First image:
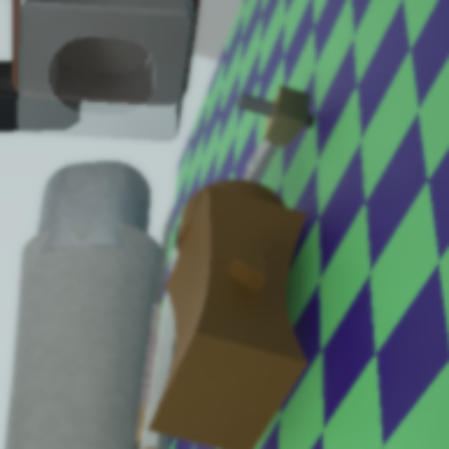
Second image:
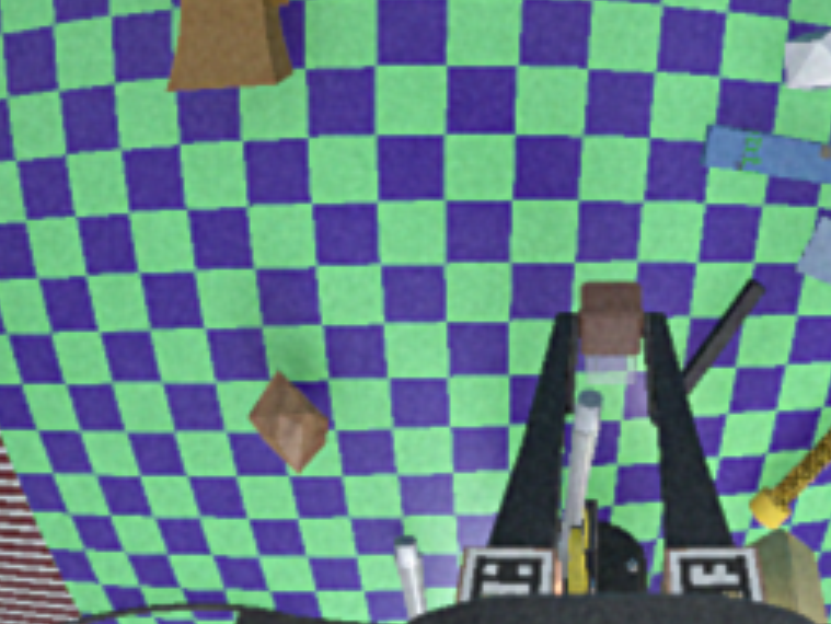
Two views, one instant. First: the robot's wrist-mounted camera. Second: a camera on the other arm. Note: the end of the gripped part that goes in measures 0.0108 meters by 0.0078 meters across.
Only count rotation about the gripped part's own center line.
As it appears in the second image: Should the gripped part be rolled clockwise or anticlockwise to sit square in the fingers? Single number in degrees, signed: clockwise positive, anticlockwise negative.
-12
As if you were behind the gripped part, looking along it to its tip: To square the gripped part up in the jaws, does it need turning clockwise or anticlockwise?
Clockwise
